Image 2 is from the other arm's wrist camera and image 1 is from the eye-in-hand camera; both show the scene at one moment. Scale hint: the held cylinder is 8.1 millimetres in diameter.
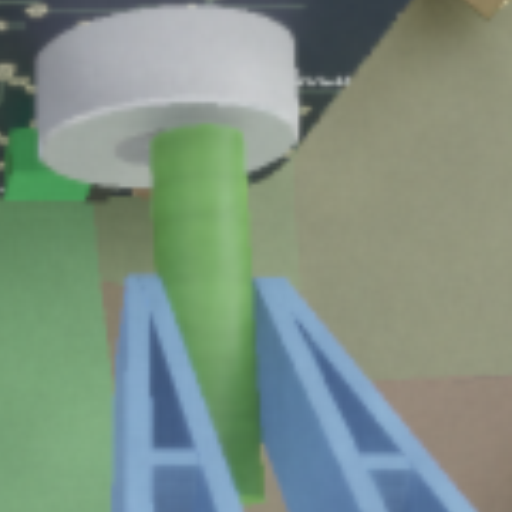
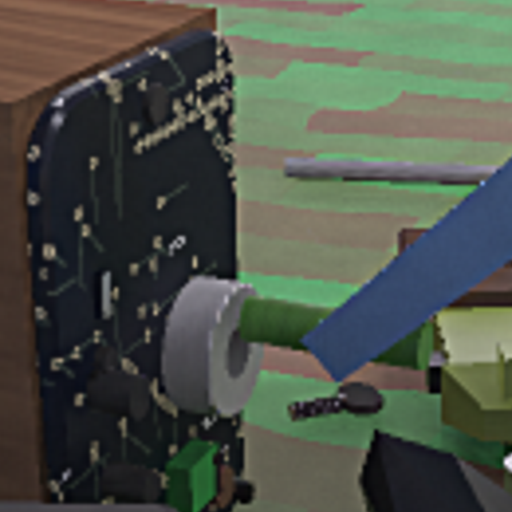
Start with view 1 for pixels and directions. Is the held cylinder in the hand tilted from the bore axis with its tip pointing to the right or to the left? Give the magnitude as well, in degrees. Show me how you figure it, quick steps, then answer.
Tip at (196, 141)
20 mm back along its center line: (208, 365)
If it were straight, that would be at (208, 365)
The difference has a component of 0.0 px to the left
At about 12.23 px/mm, that's 0.0 / 12.23 = 0.0 mm
Its rear end leans asin(0.0 / 20) = 0° that way
Final answer: 0°

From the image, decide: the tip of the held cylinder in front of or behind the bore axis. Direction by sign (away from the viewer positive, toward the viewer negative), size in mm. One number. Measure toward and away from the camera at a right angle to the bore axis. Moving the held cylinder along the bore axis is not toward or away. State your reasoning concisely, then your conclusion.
View 1: tip at (196, 141), bore at (166, 148)
View 2: tip at (248, 318), bore at (238, 351)
Let g be the gap along the axis, d the offset away from view 1's camera, and s the offset to the right in view 1
s ≈ 2.6 mm
In view 1 it looks -0.4 mm out along the axis: 0.94 g + 0.33 d = -0.4
In view 2 it looks -5.9 mm across the axis (down is positive): 0.78 d - 0.63 s = -5.9
Solving: g = 1.5 mm, d = -5.5 mm
Final answer: -5.5
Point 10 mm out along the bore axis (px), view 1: (171, 253)
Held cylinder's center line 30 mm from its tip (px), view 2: (417, 345)
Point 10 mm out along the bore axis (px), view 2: (292, 360)
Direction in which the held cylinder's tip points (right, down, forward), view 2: [-0.96, -0.09, 0.25]
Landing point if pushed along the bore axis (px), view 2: (241, 316)
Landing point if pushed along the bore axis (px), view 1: (195, 125)

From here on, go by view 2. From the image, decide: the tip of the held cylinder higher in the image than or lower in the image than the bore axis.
Higher

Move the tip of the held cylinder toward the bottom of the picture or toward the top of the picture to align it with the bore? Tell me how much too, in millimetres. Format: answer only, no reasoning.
Down, 5.9 mm
